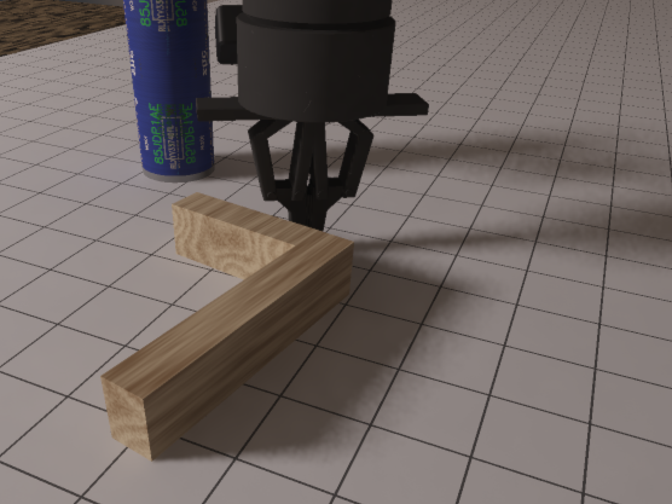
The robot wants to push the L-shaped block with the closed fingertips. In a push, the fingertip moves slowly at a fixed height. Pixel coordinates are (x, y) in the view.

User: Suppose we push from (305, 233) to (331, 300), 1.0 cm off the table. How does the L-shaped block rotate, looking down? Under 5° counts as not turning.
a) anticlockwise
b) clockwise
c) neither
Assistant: b
